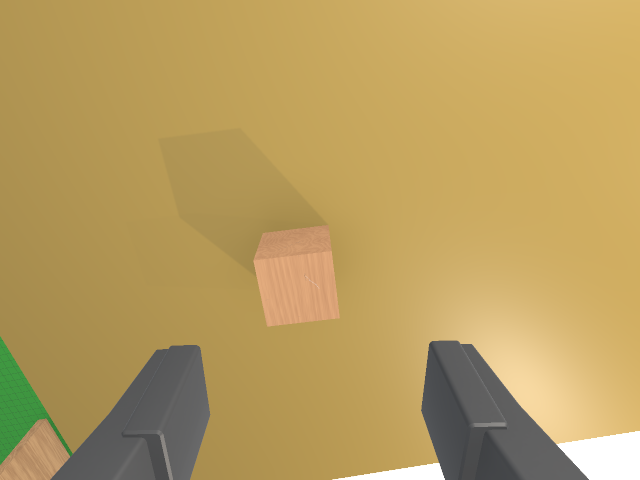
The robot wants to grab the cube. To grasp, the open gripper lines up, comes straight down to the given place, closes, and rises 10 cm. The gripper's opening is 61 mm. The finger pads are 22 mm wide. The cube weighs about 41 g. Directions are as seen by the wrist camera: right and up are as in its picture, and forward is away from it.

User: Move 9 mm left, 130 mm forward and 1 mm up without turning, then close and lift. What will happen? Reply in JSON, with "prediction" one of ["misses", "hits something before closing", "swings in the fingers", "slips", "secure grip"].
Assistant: {"prediction": "secure grip"}

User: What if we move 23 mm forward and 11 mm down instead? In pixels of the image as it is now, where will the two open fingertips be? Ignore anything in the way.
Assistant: (226, 389) and (405, 386)

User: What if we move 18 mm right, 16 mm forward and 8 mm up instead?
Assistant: (278, 336) and (468, 333)

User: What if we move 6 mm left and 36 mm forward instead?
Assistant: (218, 345) and (381, 342)

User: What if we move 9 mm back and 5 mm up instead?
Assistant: (195, 375) and (434, 371)

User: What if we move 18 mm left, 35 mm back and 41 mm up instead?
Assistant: (50, 232) and (378, 228)

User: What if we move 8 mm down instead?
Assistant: (206, 410) and (424, 406)

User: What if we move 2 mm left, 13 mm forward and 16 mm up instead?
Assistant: (212, 314) and (406, 310)
